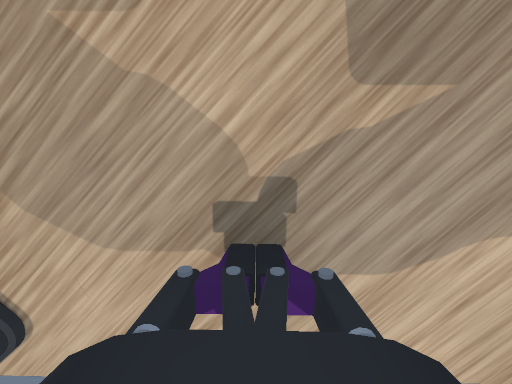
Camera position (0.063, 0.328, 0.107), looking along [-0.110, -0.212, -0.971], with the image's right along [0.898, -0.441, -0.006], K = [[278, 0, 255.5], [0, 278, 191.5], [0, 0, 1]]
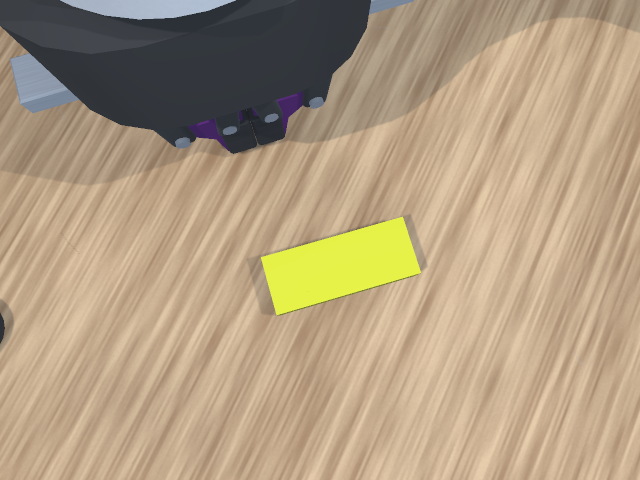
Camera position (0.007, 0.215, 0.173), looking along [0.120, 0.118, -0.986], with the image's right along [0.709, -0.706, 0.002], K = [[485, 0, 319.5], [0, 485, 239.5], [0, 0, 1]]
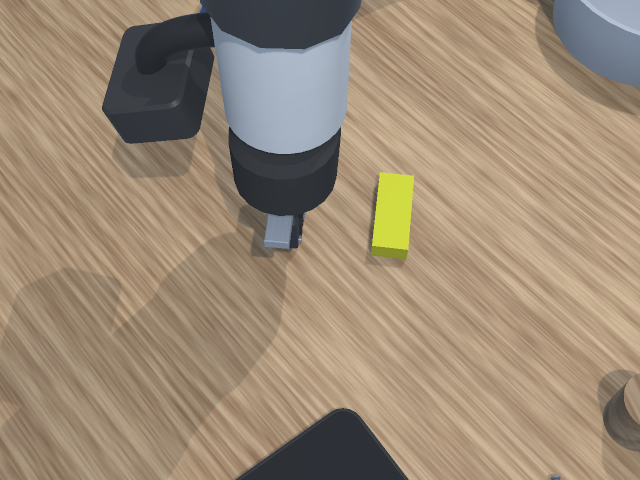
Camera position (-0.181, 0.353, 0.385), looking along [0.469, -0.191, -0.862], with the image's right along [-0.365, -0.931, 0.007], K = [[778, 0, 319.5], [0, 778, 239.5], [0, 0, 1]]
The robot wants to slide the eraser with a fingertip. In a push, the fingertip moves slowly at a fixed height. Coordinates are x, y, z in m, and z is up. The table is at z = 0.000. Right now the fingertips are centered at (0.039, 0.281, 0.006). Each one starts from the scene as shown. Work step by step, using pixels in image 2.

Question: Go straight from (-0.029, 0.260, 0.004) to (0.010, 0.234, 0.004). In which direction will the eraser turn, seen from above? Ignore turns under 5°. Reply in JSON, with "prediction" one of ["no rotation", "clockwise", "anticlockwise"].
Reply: Center of mass: (340, 266)
Path: (153, 304) to (287, 278)
The line of the push goes through the center of mass.
That leaves almost no lever to turn it.
Answer: {"prediction": "no rotation"}

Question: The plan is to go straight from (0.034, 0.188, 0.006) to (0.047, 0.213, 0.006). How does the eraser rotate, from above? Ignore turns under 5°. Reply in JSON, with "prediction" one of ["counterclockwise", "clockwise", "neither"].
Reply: Center of mass: (340, 266)
Path: (429, 324) to (404, 246)
Looking along the push, its line passes 0.024 m right of the center of mass.
Pushing on the right turns it counterclockwise.
Answer: {"prediction": "counterclockwise"}

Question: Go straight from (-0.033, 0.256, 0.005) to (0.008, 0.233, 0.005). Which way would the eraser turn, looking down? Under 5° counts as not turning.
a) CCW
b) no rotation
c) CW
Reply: Center of mass: (340, 266)
Path: (150, 321) to (284, 282)
The line of the push goes through the center of mass.
That leaves almost no lever to turn it.
Answer: b

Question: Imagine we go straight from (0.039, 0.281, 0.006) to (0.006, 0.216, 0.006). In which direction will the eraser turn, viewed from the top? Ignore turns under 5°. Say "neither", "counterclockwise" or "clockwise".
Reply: Center of mass: (340, 266)
Path: (253, 130) to (314, 324)
Looking along the push, its line passes 0.014 m right of the center of mass.
Pushing on the right turns it counterclockwise.
Answer: counterclockwise
